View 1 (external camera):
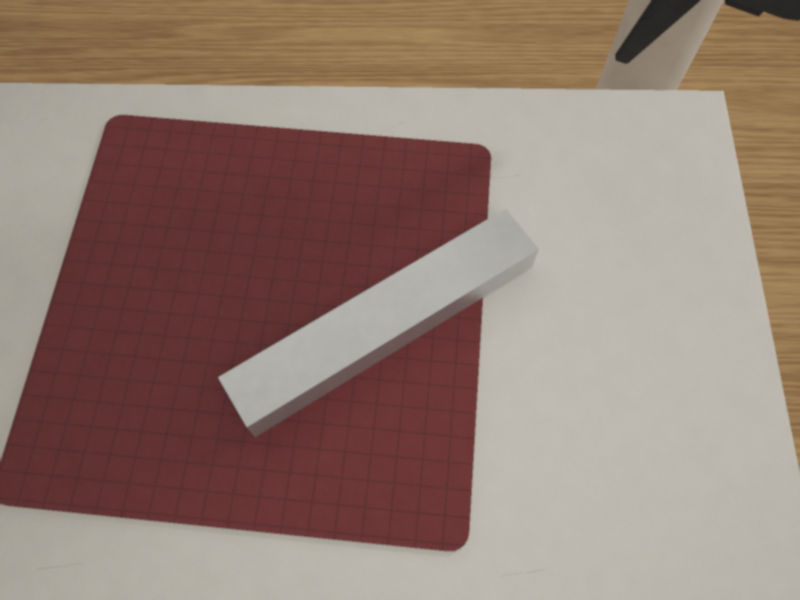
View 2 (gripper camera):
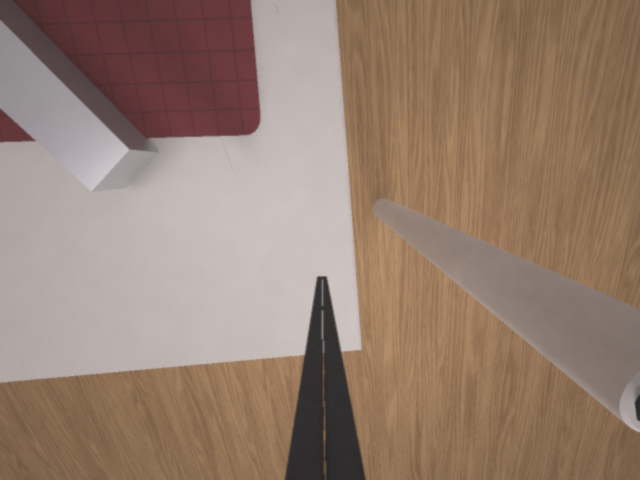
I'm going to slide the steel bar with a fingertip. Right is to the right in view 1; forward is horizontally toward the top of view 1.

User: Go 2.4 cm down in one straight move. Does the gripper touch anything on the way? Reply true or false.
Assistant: false
